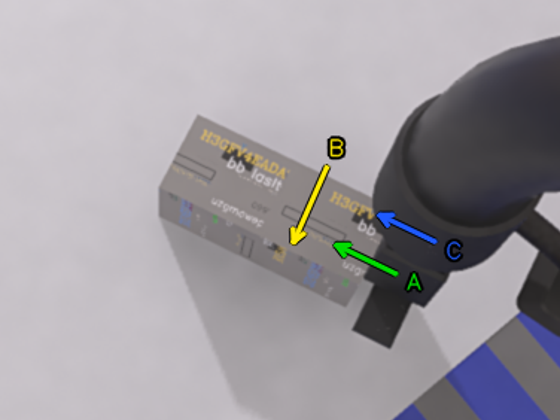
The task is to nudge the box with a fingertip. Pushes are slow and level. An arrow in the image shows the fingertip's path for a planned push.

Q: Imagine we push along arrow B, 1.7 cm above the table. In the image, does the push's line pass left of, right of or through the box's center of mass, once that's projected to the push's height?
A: Right of it

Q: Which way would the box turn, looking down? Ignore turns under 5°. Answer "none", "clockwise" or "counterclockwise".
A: clockwise
